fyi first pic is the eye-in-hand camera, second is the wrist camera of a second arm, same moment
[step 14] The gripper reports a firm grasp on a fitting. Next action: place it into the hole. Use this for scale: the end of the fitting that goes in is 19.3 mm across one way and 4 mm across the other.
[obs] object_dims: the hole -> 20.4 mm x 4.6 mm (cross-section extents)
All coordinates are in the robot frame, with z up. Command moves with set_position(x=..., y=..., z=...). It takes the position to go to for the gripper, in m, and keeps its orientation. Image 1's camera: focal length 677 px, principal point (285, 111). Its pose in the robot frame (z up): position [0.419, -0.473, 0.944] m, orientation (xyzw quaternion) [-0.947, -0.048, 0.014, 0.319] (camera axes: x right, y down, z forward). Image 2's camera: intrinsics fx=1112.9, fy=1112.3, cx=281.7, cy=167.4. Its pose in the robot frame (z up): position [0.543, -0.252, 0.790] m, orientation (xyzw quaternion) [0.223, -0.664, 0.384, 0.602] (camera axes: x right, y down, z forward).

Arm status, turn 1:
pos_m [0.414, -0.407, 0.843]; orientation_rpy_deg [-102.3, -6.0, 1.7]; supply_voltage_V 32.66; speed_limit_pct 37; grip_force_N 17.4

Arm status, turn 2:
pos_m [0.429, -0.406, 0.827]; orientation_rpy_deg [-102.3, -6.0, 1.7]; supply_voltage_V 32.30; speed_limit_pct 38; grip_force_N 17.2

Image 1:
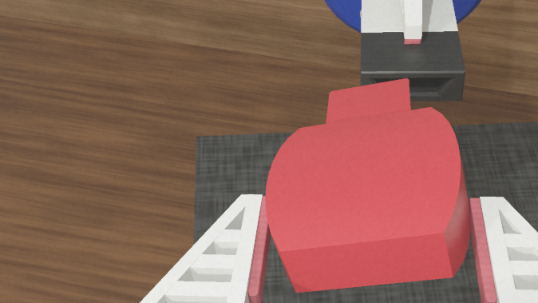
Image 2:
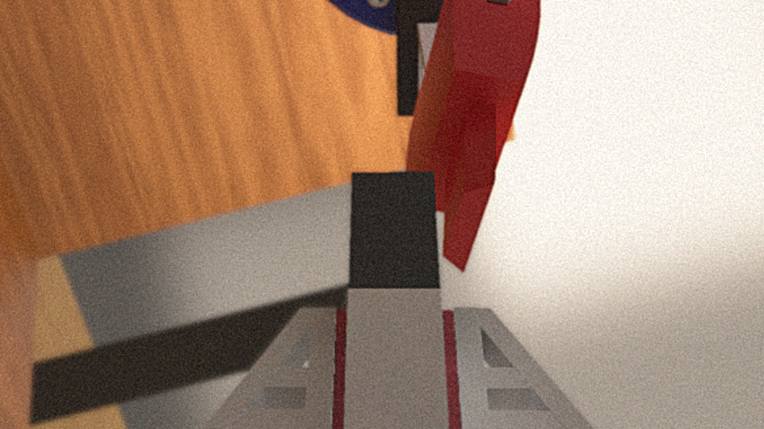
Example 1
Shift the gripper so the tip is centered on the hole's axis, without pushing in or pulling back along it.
set_position(x=0.441, y=-0.408, z=0.818)
